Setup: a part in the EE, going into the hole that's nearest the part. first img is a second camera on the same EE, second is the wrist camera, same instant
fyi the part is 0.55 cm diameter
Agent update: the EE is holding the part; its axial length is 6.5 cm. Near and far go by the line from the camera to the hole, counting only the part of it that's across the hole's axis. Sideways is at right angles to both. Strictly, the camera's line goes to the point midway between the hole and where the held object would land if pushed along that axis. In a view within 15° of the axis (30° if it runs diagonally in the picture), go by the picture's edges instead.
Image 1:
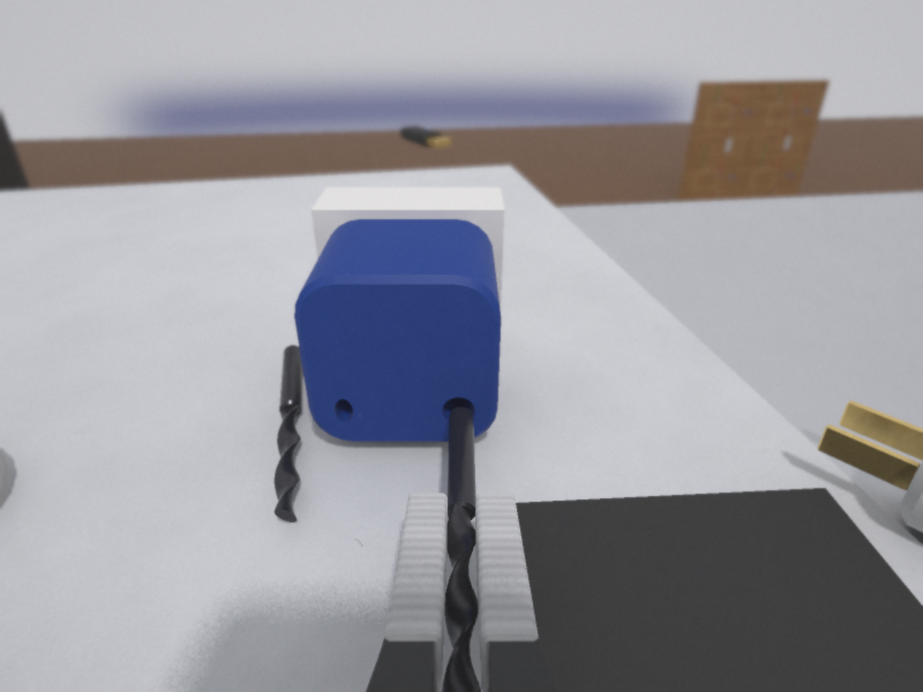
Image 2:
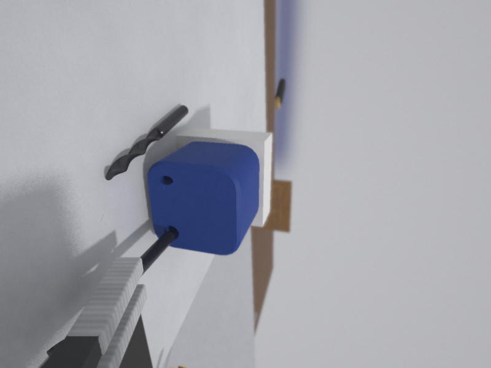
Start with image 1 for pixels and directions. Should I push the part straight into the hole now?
Yes. It's lined up and straight, so slide it straight in.
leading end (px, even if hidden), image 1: (461, 415)
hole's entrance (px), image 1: (458, 410)
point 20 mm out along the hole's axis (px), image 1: (458, 472)
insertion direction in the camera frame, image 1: [0.00, -0.51, 0.86]
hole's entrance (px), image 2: (171, 232)
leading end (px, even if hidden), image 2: (169, 235)
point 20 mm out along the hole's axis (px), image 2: (147, 258)
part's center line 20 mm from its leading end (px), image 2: (145, 261)
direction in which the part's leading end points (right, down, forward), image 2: [0.27, -0.37, 0.89]
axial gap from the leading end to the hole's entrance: 1.6 mm
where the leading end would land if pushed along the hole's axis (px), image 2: (171, 233)
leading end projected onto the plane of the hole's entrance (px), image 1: (461, 410)
